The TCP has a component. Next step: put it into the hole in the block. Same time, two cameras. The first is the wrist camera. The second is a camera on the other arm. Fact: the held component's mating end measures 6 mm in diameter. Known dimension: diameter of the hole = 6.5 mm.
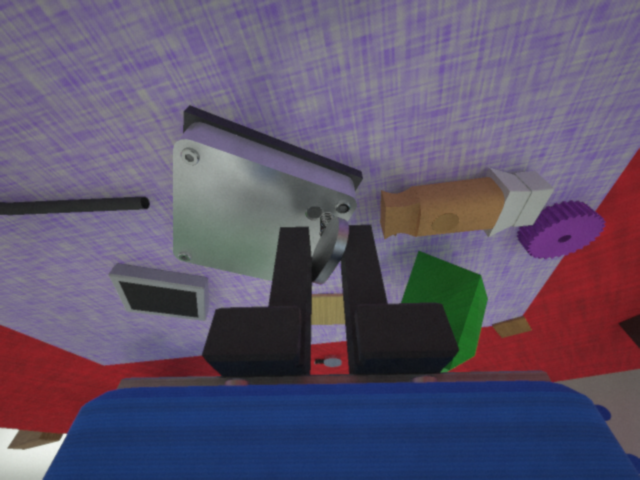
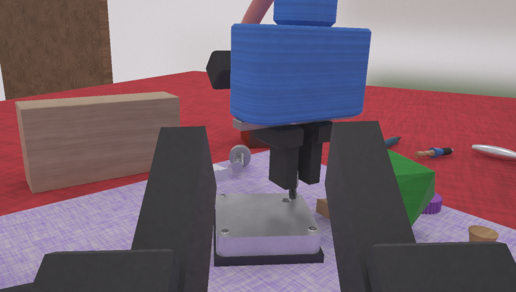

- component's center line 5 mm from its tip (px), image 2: [292, 191]
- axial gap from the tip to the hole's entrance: 1 mm
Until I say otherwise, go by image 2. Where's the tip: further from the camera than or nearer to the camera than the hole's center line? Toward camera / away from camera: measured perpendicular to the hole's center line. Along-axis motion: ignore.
further
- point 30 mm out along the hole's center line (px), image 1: [313, 274]
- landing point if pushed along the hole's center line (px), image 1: [327, 215]
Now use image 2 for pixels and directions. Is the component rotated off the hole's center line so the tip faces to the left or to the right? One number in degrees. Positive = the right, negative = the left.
3.3
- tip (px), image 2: [292, 198]
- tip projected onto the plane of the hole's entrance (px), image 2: [292, 199]
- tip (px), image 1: [327, 217]
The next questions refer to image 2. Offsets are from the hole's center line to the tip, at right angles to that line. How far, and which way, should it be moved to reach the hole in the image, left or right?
5 mm left
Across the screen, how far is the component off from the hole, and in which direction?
5 mm to the right
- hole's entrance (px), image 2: [286, 200]
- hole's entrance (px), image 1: [314, 213]
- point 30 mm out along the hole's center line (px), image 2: [288, 162]
